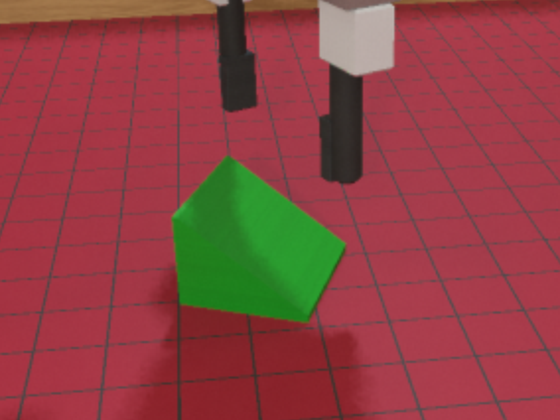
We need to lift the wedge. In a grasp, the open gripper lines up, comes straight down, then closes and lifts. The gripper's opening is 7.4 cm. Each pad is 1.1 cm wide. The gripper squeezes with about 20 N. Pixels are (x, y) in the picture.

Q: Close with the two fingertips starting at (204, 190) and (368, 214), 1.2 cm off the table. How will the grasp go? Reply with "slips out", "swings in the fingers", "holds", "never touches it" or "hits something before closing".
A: never touches it
